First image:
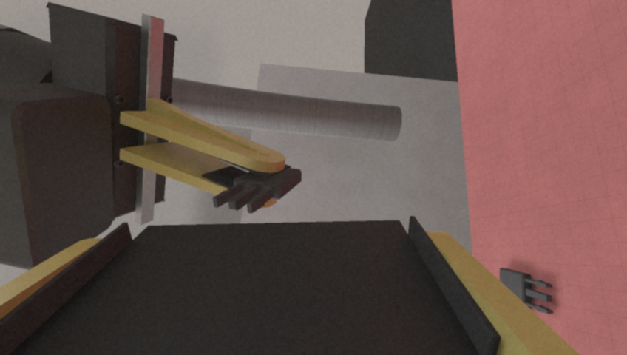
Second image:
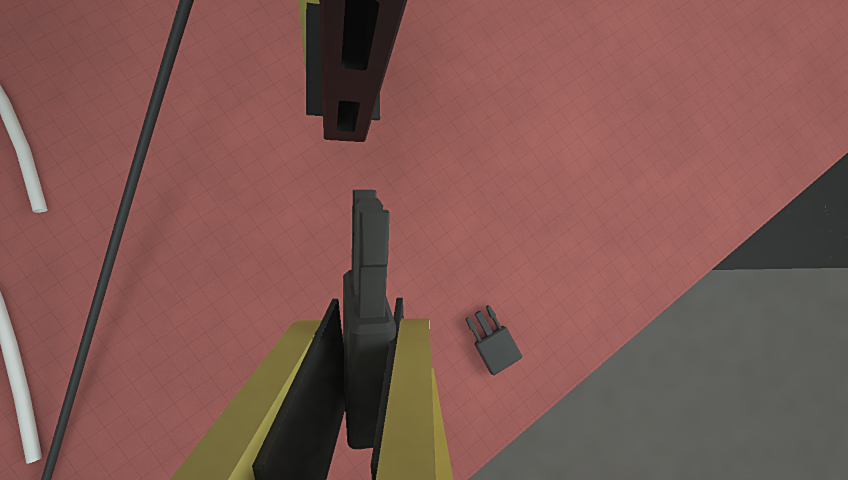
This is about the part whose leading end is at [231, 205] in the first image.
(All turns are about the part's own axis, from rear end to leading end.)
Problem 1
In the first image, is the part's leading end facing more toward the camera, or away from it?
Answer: toward
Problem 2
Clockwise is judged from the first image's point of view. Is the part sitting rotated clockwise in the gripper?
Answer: no
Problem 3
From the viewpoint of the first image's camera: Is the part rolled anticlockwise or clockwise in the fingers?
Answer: anticlockwise
